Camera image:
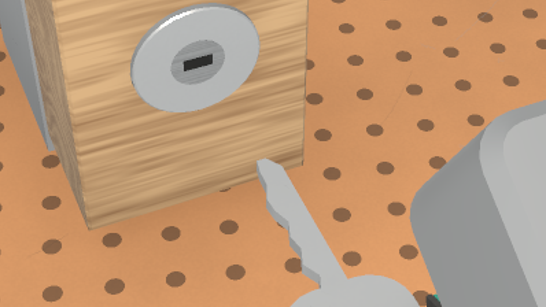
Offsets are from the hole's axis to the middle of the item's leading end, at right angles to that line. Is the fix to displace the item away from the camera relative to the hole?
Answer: Yes
